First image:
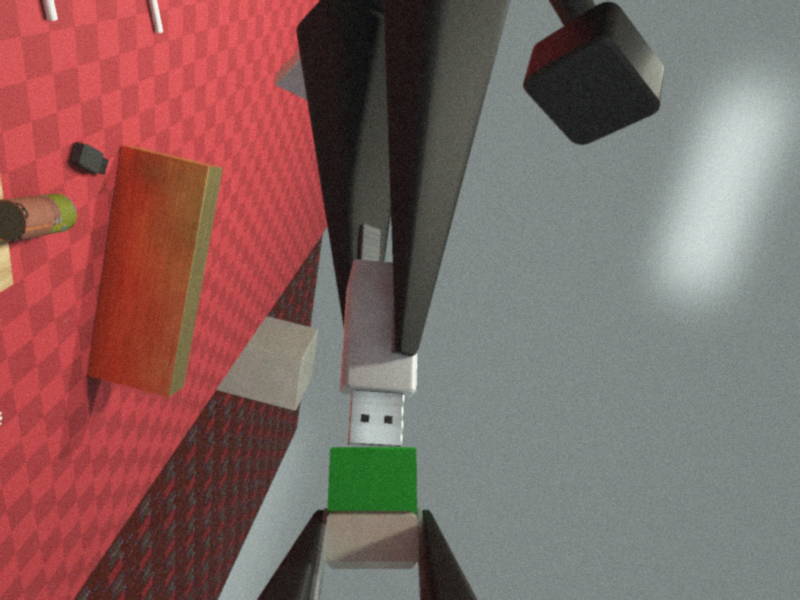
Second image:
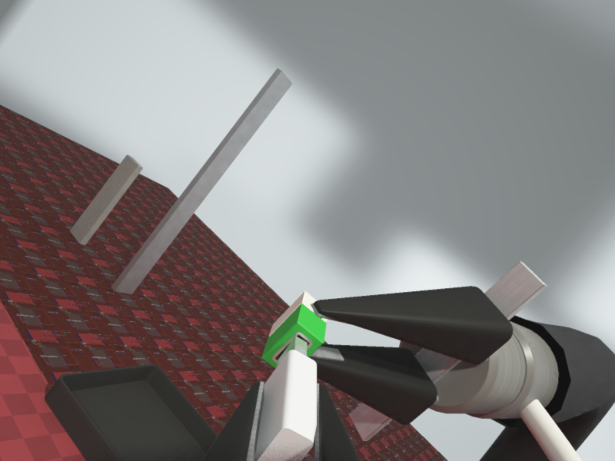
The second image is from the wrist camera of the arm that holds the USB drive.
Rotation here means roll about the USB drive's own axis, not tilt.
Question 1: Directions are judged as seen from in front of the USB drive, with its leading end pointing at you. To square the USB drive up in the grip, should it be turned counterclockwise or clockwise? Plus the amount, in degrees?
clockwise, 31°

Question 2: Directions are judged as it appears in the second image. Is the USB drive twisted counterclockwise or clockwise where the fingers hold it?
clockwise
